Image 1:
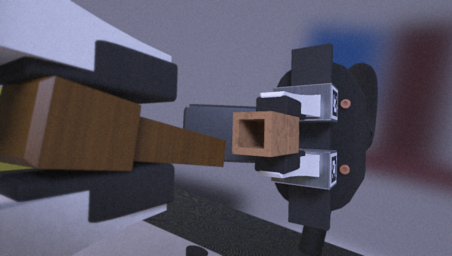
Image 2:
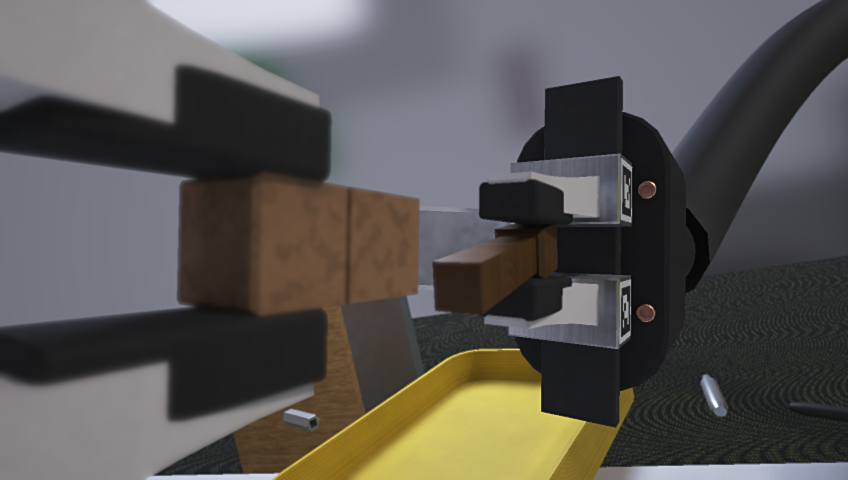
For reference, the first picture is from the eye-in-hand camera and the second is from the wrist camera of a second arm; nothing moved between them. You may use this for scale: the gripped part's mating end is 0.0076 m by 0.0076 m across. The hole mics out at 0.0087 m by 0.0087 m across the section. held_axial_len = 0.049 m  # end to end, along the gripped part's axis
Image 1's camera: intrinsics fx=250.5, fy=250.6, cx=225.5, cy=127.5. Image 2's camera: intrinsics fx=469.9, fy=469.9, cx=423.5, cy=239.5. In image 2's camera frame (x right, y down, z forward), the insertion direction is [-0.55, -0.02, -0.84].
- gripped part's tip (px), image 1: x=213, y=152
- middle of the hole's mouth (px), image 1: x=251, y=133
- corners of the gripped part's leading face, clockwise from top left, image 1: x=203, y=139, x=226, y=140, x=223, y=167, x=200, y=164
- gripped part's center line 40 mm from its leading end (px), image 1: x=86, y=131
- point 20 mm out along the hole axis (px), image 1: x=211, y=132
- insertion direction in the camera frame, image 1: [0.55, 0.03, 0.84]
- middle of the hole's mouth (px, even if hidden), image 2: x=381, y=245
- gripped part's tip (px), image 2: x=456, y=287
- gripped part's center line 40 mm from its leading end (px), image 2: x=525, y=250
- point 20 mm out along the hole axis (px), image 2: x=450, y=246
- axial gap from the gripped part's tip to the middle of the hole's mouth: 7.4 mm
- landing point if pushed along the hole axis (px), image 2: x=430, y=291
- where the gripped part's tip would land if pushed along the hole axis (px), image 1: x=227, y=151

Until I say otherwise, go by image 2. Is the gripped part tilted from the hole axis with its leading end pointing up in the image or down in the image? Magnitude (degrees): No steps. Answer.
down, 8.3 degrees

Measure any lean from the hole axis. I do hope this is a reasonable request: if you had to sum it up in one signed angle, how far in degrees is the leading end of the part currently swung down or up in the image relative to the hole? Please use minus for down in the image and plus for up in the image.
-8.3°

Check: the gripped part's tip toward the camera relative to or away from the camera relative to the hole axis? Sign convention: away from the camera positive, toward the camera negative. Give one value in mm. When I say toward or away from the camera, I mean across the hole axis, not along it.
-7.9

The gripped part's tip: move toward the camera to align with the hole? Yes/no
no

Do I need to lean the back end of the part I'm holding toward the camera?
Yes.

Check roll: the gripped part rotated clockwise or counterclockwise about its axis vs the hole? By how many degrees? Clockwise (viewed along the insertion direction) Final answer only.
0.0 degrees

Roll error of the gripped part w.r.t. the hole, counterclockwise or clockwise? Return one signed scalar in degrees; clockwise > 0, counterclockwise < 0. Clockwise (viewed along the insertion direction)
0.0

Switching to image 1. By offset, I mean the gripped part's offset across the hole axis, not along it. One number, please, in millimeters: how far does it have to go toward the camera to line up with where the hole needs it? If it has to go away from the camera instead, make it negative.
+8.8 mm

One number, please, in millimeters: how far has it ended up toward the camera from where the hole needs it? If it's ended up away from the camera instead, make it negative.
-8.8 mm
